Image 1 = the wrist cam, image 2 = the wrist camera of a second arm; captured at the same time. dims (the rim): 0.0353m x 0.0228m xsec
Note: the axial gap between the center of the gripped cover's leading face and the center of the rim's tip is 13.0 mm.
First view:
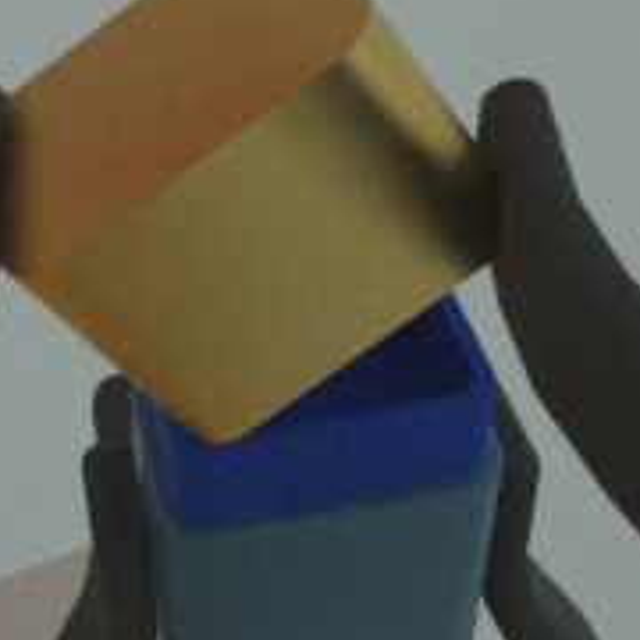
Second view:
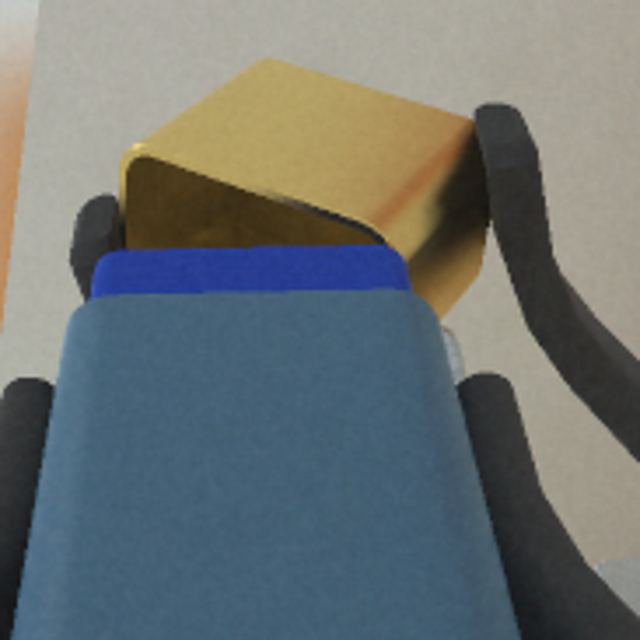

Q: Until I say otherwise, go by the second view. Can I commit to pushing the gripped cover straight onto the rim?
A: Not yet. Tilt the gripped cover's rear end 32° left, pivoting on its leading end. Twist it 4° clockwise, as seen from its rear end. Then push it straight on.
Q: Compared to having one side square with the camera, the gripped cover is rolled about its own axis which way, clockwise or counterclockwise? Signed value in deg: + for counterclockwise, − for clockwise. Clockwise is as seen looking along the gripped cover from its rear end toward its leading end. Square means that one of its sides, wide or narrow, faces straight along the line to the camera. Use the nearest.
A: -35
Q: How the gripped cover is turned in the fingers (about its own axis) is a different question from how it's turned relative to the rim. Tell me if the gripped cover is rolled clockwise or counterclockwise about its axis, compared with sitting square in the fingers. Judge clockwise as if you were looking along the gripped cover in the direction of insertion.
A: counterclockwise
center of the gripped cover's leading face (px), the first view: (320, 259)
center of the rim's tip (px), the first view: (314, 343)
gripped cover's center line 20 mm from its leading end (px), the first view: (217, 145)
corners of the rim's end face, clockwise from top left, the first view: (137, 296), (430, 247), (507, 396), (176, 456)
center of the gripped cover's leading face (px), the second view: (247, 276)
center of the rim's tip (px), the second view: (251, 332)
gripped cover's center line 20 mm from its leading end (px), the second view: (324, 206)
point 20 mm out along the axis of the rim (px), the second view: (247, 244)
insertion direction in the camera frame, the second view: [0.02, 0.54, -0.84]
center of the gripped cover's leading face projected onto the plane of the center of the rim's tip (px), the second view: (249, 335)
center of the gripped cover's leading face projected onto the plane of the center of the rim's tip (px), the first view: (316, 346)
